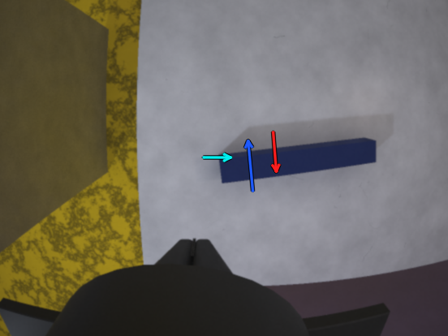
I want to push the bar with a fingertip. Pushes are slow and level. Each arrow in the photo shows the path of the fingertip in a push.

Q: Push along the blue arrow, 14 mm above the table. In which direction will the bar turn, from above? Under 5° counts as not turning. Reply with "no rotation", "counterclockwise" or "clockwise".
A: clockwise
